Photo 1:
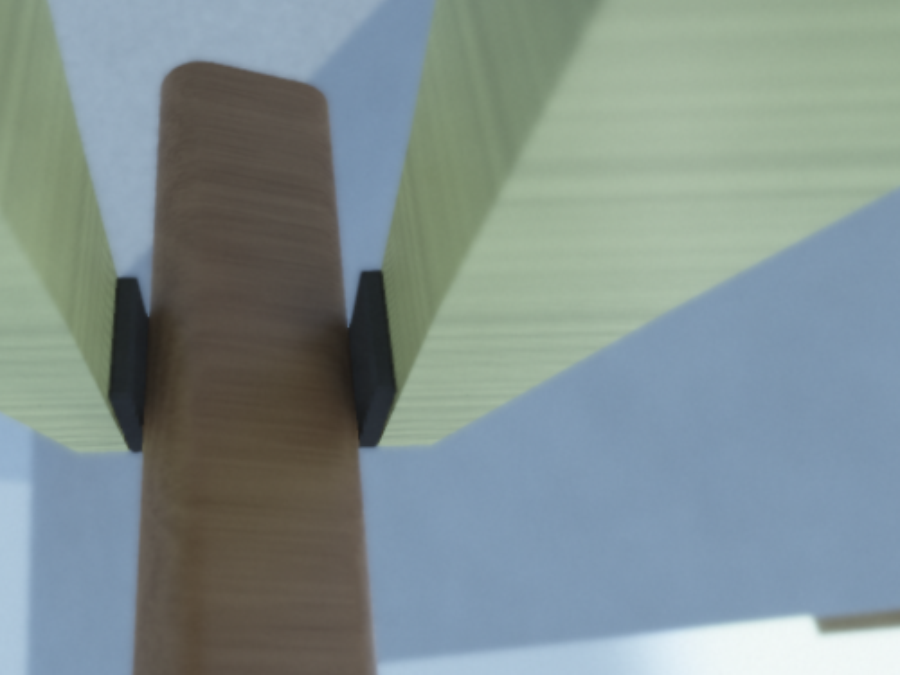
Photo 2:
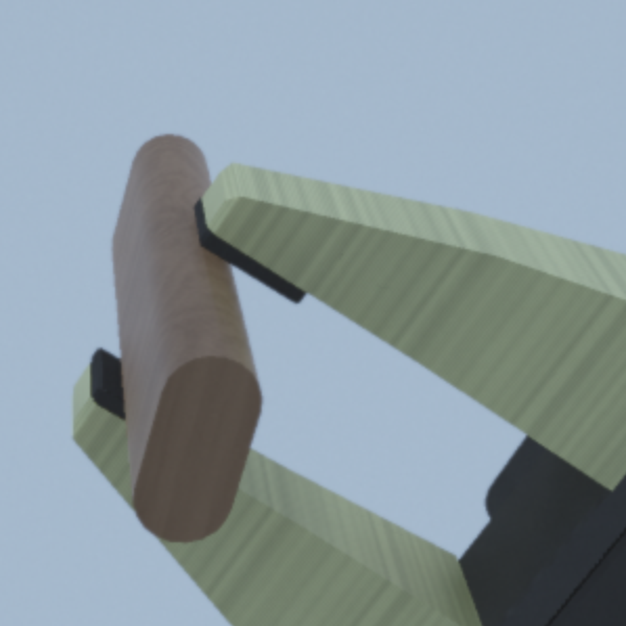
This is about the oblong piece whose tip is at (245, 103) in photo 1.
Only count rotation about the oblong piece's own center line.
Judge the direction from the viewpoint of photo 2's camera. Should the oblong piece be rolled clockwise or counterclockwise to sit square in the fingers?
clockwise
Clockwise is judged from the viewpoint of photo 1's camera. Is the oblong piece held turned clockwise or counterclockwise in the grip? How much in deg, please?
clockwise, 18°
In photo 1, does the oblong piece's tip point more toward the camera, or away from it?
away
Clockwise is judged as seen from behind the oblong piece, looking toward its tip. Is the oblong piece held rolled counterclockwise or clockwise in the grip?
clockwise
